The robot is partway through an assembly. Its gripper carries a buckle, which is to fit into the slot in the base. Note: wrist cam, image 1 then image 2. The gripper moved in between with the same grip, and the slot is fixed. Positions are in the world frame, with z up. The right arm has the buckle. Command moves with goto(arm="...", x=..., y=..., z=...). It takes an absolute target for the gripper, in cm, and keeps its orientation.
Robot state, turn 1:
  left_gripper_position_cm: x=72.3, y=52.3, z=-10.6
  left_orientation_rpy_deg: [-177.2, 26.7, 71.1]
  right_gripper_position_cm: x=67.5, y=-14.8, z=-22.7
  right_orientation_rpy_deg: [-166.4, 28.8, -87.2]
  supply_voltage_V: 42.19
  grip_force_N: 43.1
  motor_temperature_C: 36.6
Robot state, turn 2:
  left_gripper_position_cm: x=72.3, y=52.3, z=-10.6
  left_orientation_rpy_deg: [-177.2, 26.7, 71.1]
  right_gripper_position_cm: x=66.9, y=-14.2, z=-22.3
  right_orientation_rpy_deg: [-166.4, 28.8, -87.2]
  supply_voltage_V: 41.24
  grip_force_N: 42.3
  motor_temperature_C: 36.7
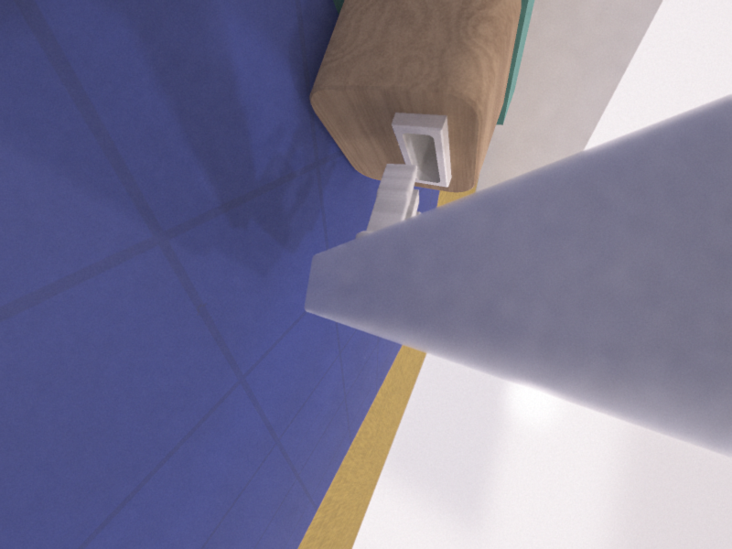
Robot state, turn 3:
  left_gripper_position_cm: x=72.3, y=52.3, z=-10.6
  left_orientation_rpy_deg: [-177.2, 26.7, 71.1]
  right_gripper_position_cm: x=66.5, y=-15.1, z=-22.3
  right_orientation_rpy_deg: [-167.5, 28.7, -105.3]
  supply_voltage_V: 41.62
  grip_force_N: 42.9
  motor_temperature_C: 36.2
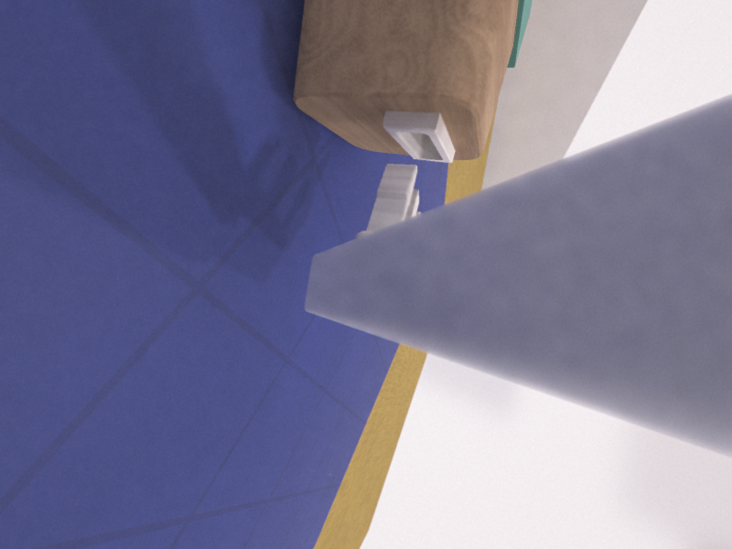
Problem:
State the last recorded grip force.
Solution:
42.9 N
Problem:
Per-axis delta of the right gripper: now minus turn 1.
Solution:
x=-1.0, y=-0.3, z=0.4
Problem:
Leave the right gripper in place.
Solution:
goto(arm="right", x=66.5, y=-15.1, z=-22.3)
